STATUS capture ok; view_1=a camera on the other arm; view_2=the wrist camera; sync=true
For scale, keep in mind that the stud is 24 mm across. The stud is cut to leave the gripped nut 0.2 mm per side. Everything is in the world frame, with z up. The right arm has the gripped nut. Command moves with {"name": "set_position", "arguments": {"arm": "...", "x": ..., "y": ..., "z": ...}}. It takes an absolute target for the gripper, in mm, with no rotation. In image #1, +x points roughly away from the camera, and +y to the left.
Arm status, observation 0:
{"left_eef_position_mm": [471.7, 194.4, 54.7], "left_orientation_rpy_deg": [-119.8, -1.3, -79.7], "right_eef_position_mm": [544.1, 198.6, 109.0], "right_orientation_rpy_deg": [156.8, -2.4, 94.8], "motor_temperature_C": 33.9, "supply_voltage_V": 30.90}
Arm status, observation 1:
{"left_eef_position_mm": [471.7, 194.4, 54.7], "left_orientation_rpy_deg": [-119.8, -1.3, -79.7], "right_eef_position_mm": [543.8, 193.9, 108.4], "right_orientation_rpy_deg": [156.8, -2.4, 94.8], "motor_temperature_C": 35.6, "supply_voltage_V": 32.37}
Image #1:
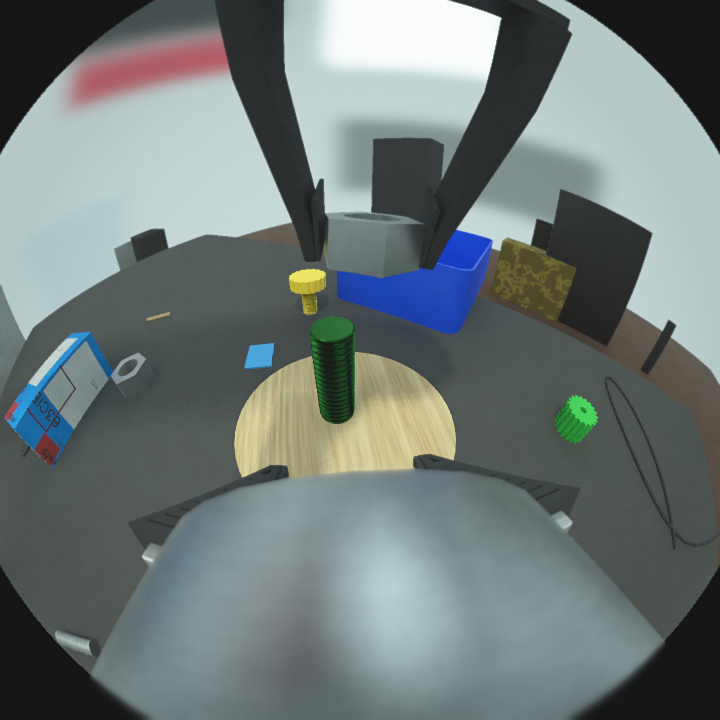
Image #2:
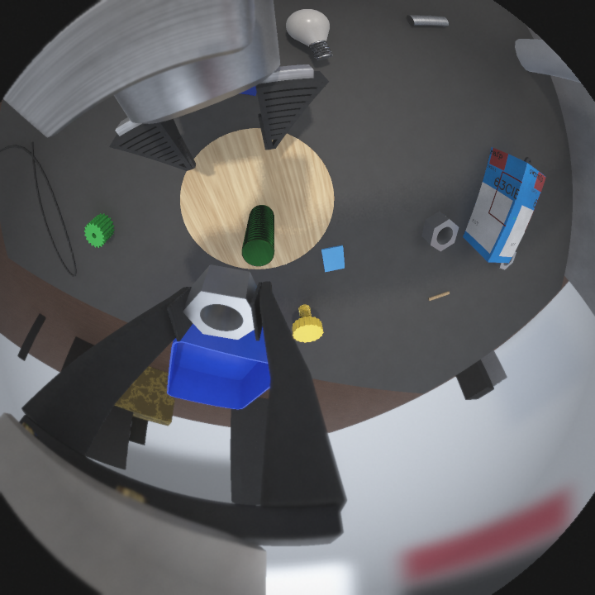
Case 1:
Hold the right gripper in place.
{"name": "set_position", "arguments": {"arm": "right", "x": 543.8, "y": 193.9, "z": 108.4}}

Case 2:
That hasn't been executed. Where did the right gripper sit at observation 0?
[544.1, 198.6, 109.0]
